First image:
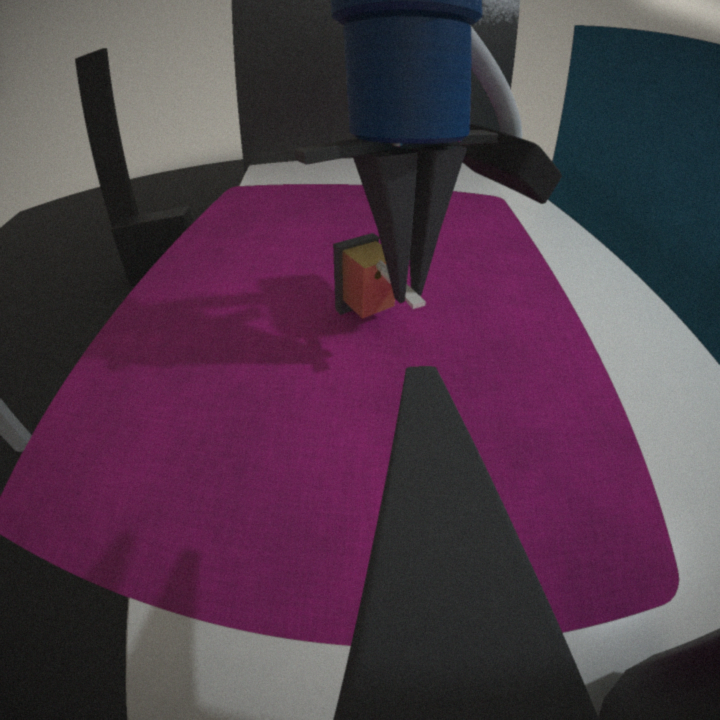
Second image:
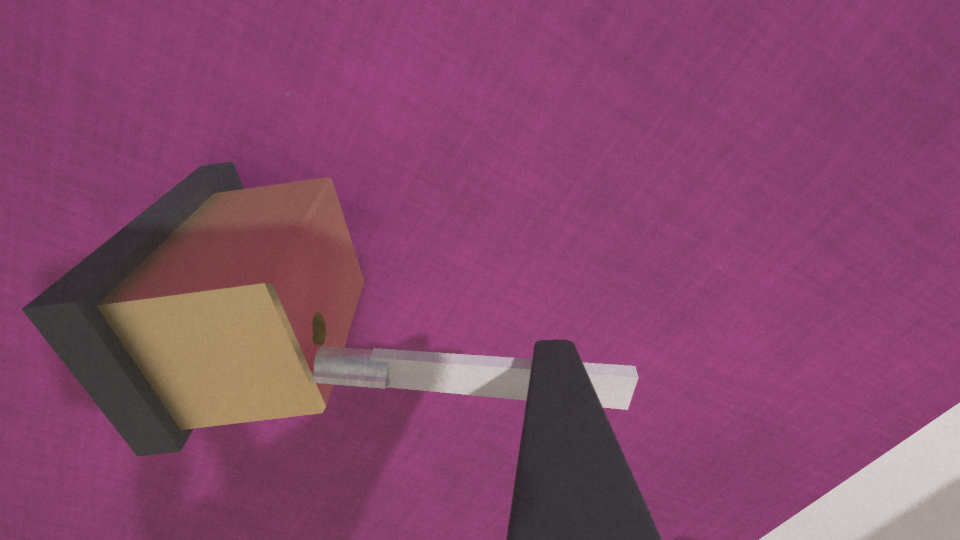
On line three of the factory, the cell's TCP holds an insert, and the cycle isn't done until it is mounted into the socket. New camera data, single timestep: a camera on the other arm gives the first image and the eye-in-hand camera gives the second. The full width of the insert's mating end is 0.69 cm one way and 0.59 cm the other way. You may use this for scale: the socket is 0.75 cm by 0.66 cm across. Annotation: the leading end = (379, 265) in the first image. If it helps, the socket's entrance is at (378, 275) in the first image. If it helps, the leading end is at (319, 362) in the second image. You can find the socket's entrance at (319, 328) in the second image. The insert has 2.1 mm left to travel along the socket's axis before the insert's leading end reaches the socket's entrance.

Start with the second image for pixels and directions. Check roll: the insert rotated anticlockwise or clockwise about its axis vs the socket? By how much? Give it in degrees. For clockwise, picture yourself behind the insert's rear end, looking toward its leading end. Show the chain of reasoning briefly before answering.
Across its leading end, its midline runs from (312, 377) to (325, 349)
Matched to the socket, that would run from (312, 376) to (325, 349)
So it's rolled about 2° anticlockwise
=> 2° anticlockwise
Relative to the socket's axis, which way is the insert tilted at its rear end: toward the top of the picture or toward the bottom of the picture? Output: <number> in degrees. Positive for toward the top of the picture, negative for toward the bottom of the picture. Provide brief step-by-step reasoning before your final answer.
Leading end at (319, 362)
50 mm back along its center line: (605, 386)
If it were straight, that would be at (606, 327)
The difference has a component of 60.1 px toward the bottom of the picture
At about 5.92 px/mm, that's 60.1 / 5.92 = 10.2 mm
Its rear end leans asin(10.2 / 50) = 12° that way, so its leading end points toward the top of the picture
=> -12
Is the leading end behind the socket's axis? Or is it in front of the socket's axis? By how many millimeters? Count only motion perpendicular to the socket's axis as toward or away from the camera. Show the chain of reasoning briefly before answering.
The second image: leading end at (319, 362), socket at (319, 328)
The first image: leading end at (379, 265), socket at (378, 275)
Let g be the gap along the axis, d the offset away from the second image's camera, and s the offset downward in the second image
s ≈ 6.2 mm
In the second image it looks -0.6 mm out along the axis: 0.93 g + 0.36 d - 0.01 s = -0.6
In the first image it looks -5.9 mm across the axis (down is positive): 0.99 d + 0.14 s = -5.9
Solving: g = 2.1 mm, d = -6.8 mm
=> 6.8 mm in front
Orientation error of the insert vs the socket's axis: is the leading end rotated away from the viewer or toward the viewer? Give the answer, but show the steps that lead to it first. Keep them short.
If it were straight, the insert would be seen about 68° from end-on
It's seen about 72° from end-on
Its rear end leans 72 - 68 = 4° away from the viewer, so its leading end points toward the viewer
=> toward
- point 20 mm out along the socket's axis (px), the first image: (395, 289)
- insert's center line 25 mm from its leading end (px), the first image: (396, 281)
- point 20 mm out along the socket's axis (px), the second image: (423, 315)
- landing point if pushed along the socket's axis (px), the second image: (307, 364)
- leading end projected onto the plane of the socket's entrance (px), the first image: (378, 264)
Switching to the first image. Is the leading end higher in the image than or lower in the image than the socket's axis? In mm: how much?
6.0 mm higher
